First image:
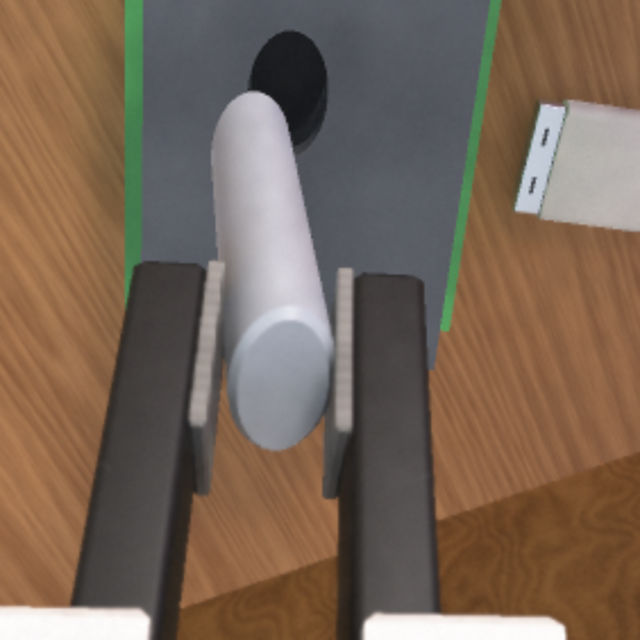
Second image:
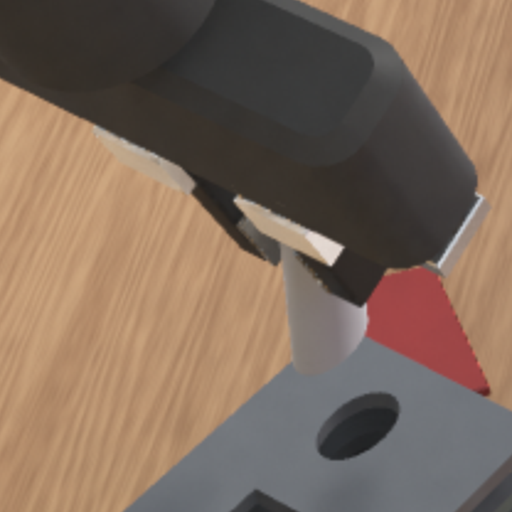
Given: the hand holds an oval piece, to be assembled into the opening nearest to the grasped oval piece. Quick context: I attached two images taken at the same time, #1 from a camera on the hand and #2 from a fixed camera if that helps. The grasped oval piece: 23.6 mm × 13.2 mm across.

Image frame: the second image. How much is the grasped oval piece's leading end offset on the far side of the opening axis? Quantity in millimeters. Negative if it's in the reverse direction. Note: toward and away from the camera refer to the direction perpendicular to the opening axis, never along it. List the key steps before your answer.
The second image: leading end at x=330, y=342, opening at x=358, y=425
The first image: leading end at x=250, y=151, opening at x=287, y=95
Let g be the gap along the axis, d the offset away from the second image's camera, and s the offset to the right in the second image
s ≈ -5.0 mm
In the second image it looks 20.7 mm out along the axis: 0.69 g + 0.72 d = 20.7
In the first image it looks 9.8 mm out along the axis: 0.32 g - 0.7 d - 0.64 s = 9.8
Solving: g = 27.0 mm, d = 2.9 mm
Final answer: 2.9

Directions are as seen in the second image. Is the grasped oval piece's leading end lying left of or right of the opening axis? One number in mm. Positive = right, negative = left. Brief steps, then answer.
Leading end at x=330, y=342, opening at x=358, y=425
Gap along the axis ≈ 27.0 mm
Pushed straight in, it lands at x=337, y=419
Its miss has a component of 20.4 px left
Scale that way ≈ 4.1 px/mm
Offset = 20.4 / 4.1 = 5.0 mm
Final answer: -5.0

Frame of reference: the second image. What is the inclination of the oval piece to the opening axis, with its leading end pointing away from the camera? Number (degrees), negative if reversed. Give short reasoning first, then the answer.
Leading end at x=330, y=342
20 mm back along its center line: x=326, y=294
If it were straight, that would be at x=325, y=281
The difference has a component of 11.8 px towards the camera
At about 2.91 px/mm, that's 11.8 / 2.91 = 4.1 mm
Its back end leans asin(4.1 / 20) = 12° that way, so its leading end points away from the camera
Final answer: 12
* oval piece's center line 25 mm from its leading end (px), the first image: x=262, y=237
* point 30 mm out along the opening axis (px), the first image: x=283, y=152
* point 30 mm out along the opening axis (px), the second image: x=351, y=339
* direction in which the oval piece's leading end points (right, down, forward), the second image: [-0.09, 0.59, 0.80]
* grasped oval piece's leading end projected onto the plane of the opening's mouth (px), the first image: x=259, y=100
